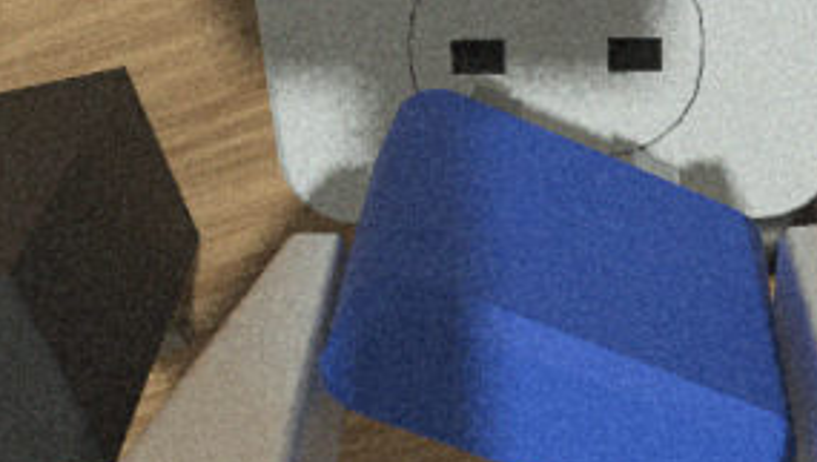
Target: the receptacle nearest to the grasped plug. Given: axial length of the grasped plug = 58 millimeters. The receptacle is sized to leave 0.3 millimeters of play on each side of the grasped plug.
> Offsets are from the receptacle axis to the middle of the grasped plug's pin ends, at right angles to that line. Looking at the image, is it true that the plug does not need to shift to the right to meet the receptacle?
Yes
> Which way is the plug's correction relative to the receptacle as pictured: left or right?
Left
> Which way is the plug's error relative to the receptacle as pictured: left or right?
Right
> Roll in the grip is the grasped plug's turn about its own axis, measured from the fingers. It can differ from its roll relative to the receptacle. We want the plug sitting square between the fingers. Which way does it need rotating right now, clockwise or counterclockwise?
It needs rotating counterclockwise, by 25°.
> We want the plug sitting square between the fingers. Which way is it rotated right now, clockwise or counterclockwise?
Right now it's rotated clockwise, by 25°.
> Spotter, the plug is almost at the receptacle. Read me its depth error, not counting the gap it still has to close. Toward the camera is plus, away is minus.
-0.8 mm
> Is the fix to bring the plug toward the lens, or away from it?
Toward the lens, 0.8 mm.
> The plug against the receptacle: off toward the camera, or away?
away
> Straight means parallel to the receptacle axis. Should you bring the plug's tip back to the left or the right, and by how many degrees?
The left, 2°
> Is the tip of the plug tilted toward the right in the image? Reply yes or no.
yes
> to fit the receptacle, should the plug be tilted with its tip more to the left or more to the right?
left
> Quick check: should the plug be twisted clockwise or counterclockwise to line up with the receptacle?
counterclockwise
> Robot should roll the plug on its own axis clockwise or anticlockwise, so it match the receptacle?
anticlockwise
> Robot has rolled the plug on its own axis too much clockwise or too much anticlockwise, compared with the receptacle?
clockwise
